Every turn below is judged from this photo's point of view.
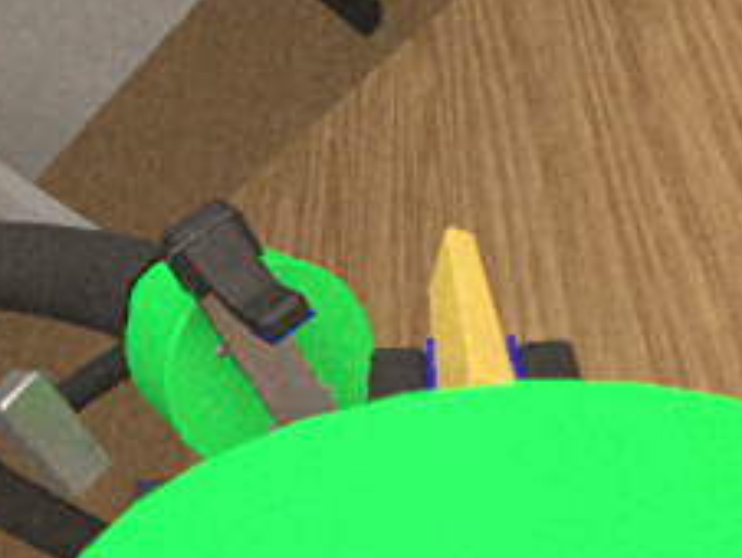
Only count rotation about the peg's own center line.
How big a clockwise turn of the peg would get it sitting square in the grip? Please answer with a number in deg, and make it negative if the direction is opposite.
-18

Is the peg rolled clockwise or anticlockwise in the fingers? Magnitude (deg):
18 deg clockwise
